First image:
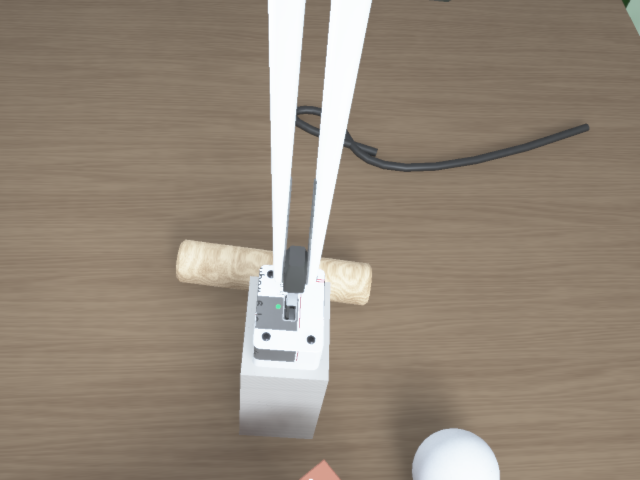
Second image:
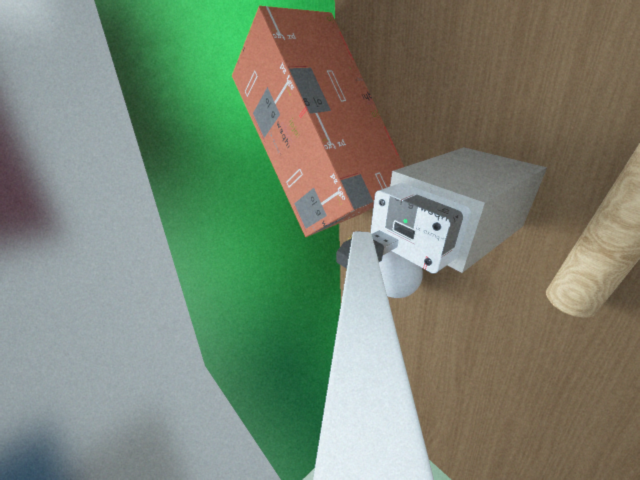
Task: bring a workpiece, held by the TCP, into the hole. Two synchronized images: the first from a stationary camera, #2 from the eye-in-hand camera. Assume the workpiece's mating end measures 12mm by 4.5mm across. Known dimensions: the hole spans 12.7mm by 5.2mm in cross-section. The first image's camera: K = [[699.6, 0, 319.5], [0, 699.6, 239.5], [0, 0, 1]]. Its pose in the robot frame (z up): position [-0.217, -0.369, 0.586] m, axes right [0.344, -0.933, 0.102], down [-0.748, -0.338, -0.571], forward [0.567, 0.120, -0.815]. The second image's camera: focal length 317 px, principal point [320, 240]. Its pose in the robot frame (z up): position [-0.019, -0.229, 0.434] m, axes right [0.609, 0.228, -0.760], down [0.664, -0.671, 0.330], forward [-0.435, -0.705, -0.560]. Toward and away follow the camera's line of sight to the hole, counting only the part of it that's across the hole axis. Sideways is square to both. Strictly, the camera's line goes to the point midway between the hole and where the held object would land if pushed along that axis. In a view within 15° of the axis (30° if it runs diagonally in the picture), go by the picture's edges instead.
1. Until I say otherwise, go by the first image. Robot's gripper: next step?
It's lined up and straight, so slide it straight in.
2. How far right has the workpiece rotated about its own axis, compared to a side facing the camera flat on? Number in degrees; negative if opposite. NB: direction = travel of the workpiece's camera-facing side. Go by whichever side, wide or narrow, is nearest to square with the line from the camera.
4
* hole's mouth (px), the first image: [290, 307]
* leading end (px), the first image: [292, 293]
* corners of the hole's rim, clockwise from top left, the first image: [285, 295], [296, 295], [295, 320], [283, 319]
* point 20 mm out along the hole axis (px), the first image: [293, 284]
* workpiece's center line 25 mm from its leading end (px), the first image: [296, 262]
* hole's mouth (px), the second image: [404, 230]
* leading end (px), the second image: [388, 238]
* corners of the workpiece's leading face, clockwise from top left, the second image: [379, 229], [399, 239], [397, 247], [378, 237]
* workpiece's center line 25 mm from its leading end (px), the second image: [352, 257]
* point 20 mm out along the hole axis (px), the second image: [378, 243]
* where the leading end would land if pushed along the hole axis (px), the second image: [404, 230]
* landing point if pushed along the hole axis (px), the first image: [290, 307]
